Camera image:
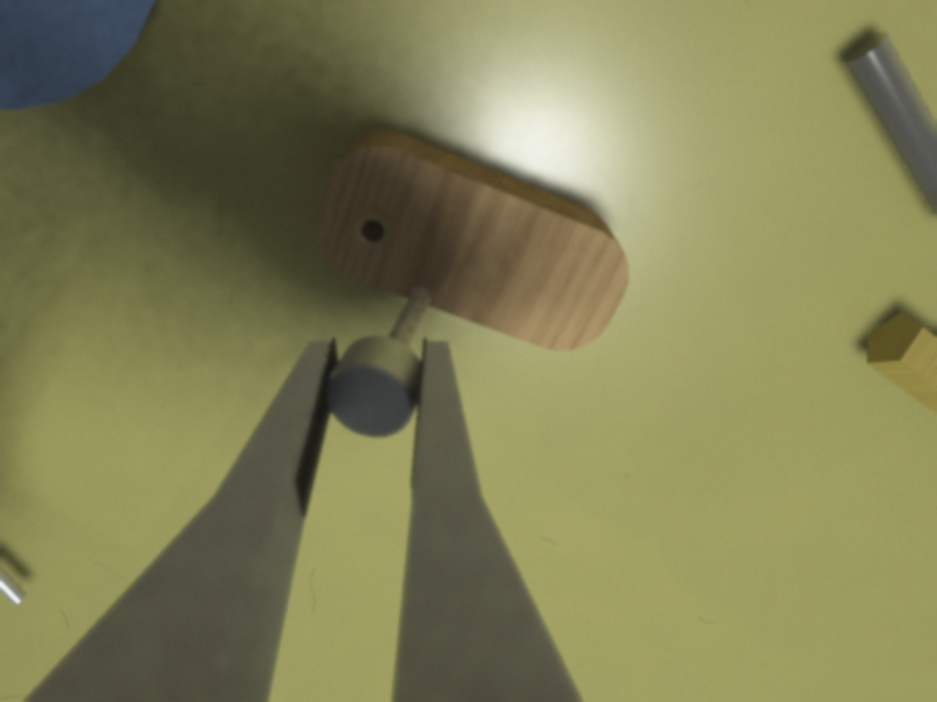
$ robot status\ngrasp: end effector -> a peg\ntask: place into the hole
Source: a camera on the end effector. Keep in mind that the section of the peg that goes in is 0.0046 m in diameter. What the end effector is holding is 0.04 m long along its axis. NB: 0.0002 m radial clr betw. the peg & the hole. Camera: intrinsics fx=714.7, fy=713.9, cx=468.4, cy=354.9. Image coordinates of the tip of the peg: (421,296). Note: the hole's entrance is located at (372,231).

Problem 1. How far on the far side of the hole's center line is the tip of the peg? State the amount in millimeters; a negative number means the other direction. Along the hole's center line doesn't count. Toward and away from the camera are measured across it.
10.4

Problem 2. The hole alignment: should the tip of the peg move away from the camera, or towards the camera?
towards

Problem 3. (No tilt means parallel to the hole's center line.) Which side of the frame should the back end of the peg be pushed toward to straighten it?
Right

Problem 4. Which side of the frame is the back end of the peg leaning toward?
Left

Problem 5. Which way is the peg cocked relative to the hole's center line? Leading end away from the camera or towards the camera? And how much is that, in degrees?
towards, 9 degrees

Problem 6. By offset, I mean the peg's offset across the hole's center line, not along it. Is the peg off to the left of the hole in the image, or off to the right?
It's off to the right.

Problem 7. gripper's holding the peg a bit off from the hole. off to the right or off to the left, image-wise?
to the right

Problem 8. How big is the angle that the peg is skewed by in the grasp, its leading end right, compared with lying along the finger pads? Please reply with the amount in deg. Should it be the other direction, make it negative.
10
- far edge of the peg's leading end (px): (418,304)
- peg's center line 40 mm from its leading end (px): (368,402)
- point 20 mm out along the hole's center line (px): (359,261)
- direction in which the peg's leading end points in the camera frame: [0.18, -0.53, 0.83]
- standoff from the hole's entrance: 2.5 mm
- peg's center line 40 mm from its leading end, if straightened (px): (407,382)
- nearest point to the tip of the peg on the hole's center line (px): (371,234)
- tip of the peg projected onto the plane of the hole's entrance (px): (421,292)
